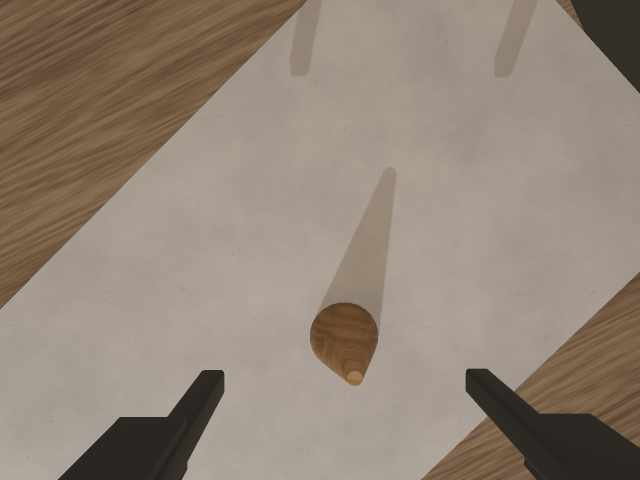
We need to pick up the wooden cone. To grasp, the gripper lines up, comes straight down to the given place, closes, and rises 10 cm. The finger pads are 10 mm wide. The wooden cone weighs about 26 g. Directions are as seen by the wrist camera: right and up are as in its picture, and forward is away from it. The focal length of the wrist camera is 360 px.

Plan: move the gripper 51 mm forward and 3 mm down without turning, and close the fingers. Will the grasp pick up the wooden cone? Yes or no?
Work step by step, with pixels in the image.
Open fingertips: (250, 351) and (428, 350)
Their height above the table: 41 mm
Way in: clear.
The fingers overlap it by 24 mm from their tips.
Width at the pads: 20 mm
Once gripped, the pads press on it about 20° from head-on.
Weight: about 26 g
Center of mass: (346, 346), 5 mm horizontally from the middle of where it's gripped
The pads can hold that.
Answer: Yes

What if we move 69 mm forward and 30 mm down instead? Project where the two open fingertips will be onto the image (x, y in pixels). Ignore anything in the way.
(255, 385) and (418, 384)

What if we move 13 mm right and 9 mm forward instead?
(261, 373) and (487, 371)
